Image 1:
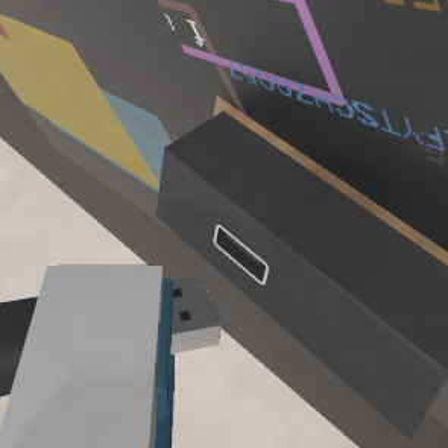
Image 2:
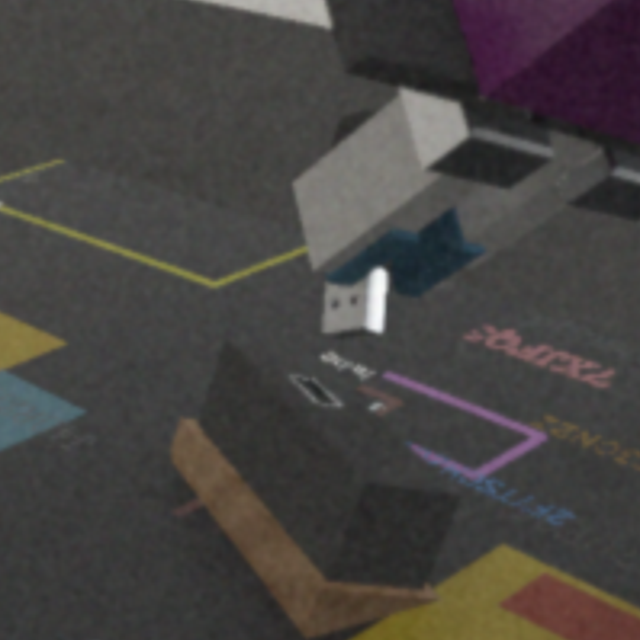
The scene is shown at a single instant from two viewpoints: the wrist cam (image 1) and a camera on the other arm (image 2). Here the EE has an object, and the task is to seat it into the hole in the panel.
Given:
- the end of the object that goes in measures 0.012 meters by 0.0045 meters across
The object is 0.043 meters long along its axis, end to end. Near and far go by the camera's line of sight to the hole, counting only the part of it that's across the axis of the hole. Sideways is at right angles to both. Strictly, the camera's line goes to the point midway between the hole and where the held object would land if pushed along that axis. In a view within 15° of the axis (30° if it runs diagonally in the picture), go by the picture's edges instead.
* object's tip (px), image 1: (209, 308)
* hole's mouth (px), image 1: (240, 254)
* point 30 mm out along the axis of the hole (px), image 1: (127, 353)
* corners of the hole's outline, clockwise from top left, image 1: (218, 226), (266, 265), (262, 282), (215, 243)
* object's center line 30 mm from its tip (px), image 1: (40, 340)
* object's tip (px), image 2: (351, 333)
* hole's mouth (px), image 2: (315, 391)
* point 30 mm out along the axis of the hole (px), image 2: (364, 246)
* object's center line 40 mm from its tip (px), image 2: (364, 135)
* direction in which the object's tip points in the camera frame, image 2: [-0.11, 0.99, -0.13]
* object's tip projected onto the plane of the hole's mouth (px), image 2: (328, 400)
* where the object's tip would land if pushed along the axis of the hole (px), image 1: (257, 265)

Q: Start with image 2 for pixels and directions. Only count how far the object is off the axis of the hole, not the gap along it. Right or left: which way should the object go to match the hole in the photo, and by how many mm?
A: Left, 2.9 mm

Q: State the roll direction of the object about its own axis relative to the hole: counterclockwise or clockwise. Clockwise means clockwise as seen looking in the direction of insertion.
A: counterclockwise

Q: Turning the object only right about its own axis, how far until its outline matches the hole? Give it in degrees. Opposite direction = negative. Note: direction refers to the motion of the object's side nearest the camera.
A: -10

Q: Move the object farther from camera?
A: Yes

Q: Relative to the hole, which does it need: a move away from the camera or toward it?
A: away

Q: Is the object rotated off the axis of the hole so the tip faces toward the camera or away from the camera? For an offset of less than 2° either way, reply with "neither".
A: toward

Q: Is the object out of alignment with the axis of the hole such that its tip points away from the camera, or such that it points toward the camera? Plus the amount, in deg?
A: toward, 27°

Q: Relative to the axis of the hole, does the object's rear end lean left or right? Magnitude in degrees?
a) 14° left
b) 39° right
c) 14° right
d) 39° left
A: a

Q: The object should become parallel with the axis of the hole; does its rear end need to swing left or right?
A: right

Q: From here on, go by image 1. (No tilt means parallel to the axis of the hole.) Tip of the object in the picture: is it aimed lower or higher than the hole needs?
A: lower

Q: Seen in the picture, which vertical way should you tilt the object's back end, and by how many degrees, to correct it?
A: Down, 28°
